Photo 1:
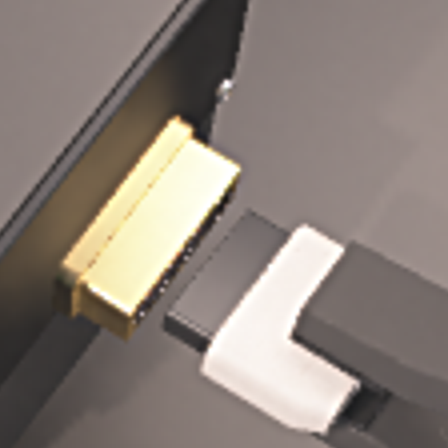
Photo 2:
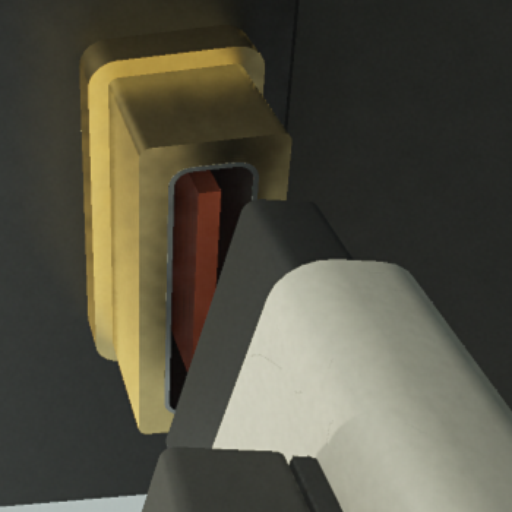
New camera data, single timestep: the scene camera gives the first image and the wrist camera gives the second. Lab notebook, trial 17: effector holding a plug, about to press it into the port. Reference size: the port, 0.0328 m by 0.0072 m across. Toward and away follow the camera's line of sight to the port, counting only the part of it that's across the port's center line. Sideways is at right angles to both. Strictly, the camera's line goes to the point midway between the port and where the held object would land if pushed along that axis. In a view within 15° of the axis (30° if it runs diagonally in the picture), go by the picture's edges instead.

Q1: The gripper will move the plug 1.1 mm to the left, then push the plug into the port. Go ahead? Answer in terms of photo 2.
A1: Not yet. Roll the plug 12.0° anticlockwise, as seen from its tail end. Then make that move, and slide it straight in.
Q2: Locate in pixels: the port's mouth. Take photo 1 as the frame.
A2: (183, 254)
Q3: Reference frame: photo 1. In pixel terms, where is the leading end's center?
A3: (205, 268)
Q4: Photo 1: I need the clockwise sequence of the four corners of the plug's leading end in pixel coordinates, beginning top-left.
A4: (249, 206), (242, 227), (159, 331), (166, 311)
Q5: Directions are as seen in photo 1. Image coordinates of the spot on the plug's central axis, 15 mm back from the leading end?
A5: (271, 308)
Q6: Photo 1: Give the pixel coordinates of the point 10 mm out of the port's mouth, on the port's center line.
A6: (226, 281)
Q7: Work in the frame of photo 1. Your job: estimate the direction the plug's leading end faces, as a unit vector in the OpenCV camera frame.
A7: [-0.82, -0.51, 0.23]
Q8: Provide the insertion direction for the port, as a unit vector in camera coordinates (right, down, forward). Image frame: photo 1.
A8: [-0.82, -0.52, 0.25]
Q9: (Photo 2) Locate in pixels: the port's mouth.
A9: (207, 299)
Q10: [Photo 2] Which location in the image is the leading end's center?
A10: (235, 333)
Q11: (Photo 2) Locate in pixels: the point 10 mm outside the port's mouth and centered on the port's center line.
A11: (244, 382)
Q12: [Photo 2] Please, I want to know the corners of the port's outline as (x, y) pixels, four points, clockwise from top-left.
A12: (174, 173), (254, 164), (236, 406), (168, 412)
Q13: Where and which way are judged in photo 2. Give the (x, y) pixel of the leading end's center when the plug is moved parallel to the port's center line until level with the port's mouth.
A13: (217, 294)
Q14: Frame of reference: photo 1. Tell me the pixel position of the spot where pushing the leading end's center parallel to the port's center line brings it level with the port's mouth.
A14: (184, 255)
